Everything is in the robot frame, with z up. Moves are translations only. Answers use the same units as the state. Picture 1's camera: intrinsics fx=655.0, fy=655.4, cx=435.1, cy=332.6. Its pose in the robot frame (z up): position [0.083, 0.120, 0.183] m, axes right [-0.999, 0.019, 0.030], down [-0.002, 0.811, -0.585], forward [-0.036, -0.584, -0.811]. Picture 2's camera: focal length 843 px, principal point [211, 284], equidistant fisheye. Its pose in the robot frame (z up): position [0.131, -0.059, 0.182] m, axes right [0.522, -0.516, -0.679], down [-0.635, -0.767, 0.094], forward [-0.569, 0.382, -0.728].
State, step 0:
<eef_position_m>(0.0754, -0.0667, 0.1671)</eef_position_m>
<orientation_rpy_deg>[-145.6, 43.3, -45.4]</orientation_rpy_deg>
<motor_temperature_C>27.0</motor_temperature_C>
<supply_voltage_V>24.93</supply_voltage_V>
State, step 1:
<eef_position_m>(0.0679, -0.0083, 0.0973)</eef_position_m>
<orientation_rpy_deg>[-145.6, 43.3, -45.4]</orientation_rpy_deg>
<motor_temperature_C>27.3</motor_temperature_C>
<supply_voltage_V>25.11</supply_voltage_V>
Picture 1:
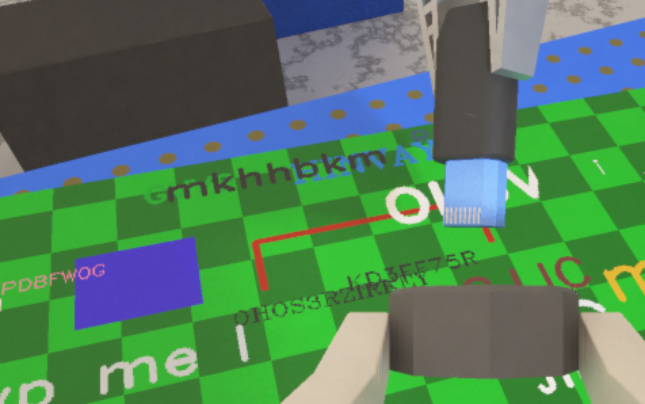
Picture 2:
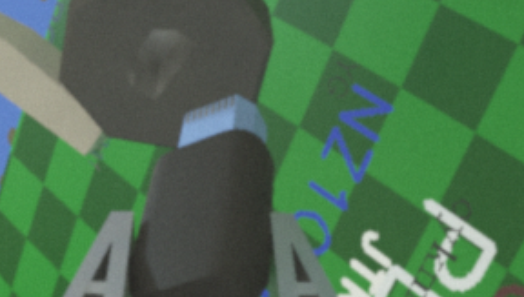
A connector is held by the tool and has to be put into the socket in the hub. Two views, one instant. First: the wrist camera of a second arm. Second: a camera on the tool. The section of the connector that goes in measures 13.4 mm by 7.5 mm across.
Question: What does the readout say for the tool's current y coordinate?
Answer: -0.0083 m

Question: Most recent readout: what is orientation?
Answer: [-145.6, 43.3, -45.4]

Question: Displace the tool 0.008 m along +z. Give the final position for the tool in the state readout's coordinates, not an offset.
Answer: (0.0679, -0.0083, 0.1053)

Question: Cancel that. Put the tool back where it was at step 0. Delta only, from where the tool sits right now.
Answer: (0.0075, -0.0584, 0.0698)
